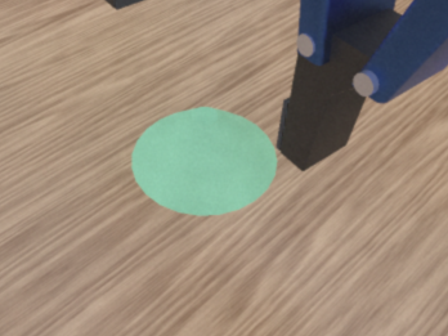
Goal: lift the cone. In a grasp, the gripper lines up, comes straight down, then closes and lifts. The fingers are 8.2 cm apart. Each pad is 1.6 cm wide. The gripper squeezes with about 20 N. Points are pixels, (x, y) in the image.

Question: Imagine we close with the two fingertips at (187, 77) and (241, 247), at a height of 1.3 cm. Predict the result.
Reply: It slips out of the fingers as they lift.
